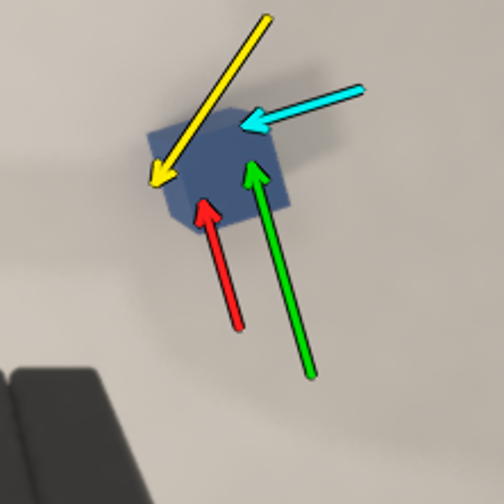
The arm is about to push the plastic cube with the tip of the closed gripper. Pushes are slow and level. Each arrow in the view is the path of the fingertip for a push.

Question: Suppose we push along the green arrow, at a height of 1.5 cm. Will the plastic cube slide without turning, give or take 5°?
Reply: No
